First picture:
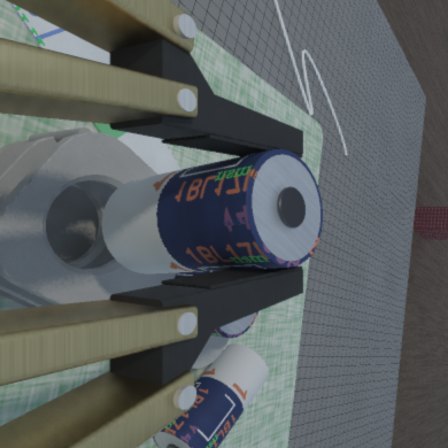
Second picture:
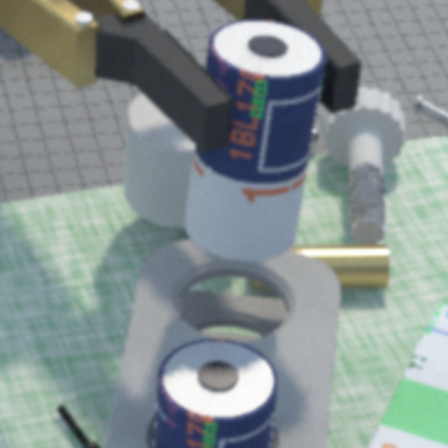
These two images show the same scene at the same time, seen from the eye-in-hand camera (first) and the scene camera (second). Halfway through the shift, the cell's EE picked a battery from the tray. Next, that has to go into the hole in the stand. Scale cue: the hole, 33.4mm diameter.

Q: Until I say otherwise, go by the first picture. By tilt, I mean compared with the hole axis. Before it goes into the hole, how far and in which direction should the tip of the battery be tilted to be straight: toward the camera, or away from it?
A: 3.5° toward the camera
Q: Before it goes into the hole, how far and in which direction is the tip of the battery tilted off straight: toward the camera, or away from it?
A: 3.5° away from the camera
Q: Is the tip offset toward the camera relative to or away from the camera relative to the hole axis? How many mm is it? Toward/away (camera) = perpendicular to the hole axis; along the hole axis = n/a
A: 0 mm
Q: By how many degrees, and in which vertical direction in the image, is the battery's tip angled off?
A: 5.5° down
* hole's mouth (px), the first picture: x=98, y=224
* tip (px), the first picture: x=150, y=225
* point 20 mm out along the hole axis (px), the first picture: x=135, y=225
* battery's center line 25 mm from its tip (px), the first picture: x=200, y=219
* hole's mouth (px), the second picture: x=233, y=299
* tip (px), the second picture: x=240, y=230
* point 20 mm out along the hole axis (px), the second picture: x=238, y=248
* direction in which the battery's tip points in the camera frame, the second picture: [-0.13, 0.82, 0.55]
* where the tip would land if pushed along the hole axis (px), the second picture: x=234, y=300
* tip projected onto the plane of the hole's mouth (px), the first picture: x=99, y=224
